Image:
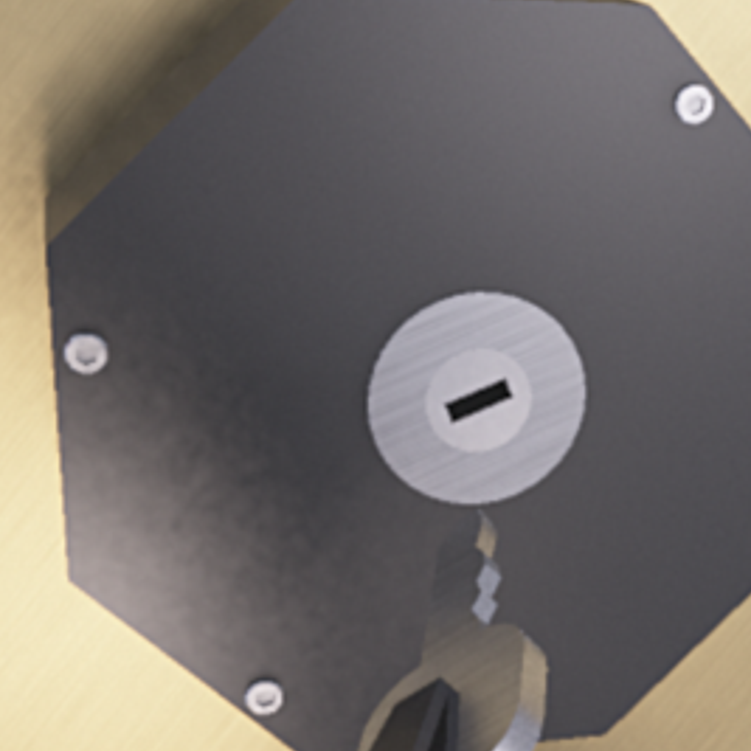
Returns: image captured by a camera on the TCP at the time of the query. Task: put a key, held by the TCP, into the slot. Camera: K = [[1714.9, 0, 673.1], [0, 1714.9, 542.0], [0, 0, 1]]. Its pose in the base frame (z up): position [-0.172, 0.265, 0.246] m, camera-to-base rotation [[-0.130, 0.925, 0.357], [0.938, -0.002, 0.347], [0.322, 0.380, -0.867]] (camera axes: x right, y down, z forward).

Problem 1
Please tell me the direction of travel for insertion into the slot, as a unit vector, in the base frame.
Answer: [0.00, 0.00, -1.00]
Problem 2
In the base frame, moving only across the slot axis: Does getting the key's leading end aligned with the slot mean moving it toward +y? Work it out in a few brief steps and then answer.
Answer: Move to the right ≈ 8.0 mm, along [-0.14, 0.99, 0.00]
Move toward the bottom of the picture ≈ -3.3 mm, along [0.99, 0.14, 0.00]
y: 8.0 × 0.99 + -3.3 × 0.14 = 7.5 mm
So: yes
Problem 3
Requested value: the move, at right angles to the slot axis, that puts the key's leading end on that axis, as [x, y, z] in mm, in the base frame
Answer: [-4.4, 7.5, 0.0]
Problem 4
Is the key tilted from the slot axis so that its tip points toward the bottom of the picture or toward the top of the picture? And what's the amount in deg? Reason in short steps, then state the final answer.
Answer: Tip at x=475, y=520
20 mm back along its center line: x=461, y=629
If it were straight, that would be at x=517, y=589
The difference has a component of 37.9 px toward the bottom of the picture
At about 8.37 px/mm, that's 37.9 / 8.37 = 4.5 mm
Its back end leans asin(4.5 / 20) = 13° that way, so its tip points toward the top of the picture
So: 13° up
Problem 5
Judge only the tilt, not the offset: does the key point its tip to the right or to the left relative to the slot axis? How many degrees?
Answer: 17° right
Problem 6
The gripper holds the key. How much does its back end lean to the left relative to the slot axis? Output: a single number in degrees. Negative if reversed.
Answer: 17
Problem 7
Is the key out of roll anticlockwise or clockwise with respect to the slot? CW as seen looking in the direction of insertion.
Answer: anticlockwise
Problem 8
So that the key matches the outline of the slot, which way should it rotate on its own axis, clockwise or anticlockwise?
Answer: clockwise
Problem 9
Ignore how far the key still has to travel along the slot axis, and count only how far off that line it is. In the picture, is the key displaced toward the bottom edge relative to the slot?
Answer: Yes
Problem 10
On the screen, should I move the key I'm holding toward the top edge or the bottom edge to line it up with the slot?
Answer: top
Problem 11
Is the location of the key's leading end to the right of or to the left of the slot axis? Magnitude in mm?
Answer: 8.0 mm left
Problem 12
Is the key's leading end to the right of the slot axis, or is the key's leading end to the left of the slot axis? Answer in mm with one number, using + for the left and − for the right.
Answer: 8.0
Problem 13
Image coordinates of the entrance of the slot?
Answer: x=478, y=400
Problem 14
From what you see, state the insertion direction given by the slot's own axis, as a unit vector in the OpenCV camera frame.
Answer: [-0.32, -0.38, 0.87]
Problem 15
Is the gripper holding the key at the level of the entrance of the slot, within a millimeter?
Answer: no
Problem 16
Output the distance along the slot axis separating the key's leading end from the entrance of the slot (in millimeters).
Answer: 32.9
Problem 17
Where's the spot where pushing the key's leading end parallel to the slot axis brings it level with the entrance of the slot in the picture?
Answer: x=421, y=430
